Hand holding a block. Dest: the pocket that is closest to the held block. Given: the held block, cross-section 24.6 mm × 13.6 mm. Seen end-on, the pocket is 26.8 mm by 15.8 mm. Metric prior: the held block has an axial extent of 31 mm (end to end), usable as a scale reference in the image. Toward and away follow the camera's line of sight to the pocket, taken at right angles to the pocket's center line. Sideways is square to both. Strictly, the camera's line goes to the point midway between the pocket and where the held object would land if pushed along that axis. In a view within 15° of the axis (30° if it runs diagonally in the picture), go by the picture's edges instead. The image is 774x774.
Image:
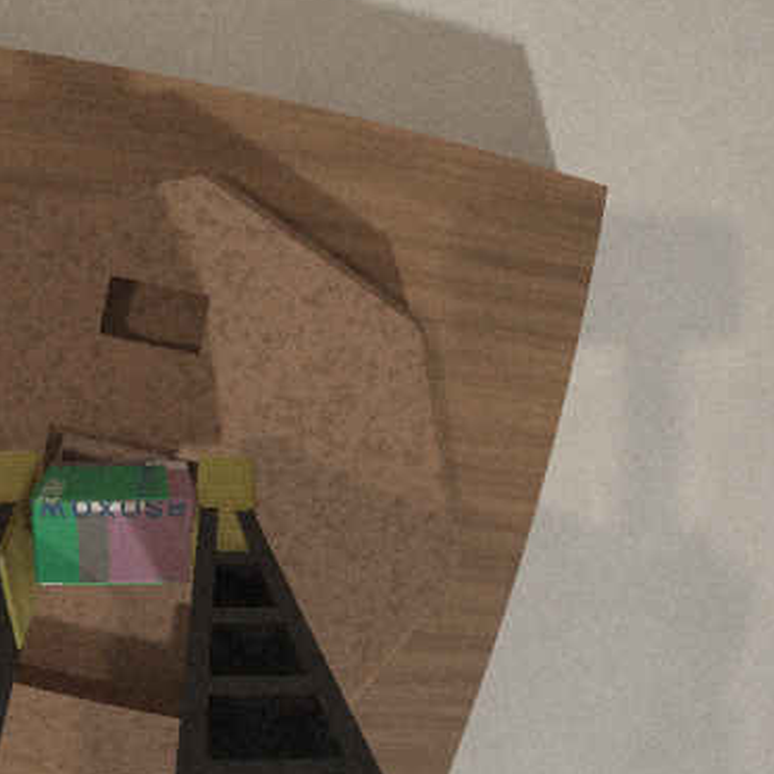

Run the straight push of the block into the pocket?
No. Tilt the block's rear end 3 degrees to the left and 4 degrees further from the camera, pivoting on its leading end. Roll it 12 degrees clockwise, as seen from its rear end. Then guide it straight in.
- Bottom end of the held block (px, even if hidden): [120, 496]
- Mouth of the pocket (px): [119, 489]
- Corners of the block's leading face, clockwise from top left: [55, 464], [182, 462], [183, 527], [58, 529]
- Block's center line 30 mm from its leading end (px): [114, 541]
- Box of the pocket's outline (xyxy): [44, 434, 197, 542]
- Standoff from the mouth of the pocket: 3.1 mm
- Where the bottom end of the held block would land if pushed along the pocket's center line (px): [122, 492]
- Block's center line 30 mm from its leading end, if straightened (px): [97, 550]
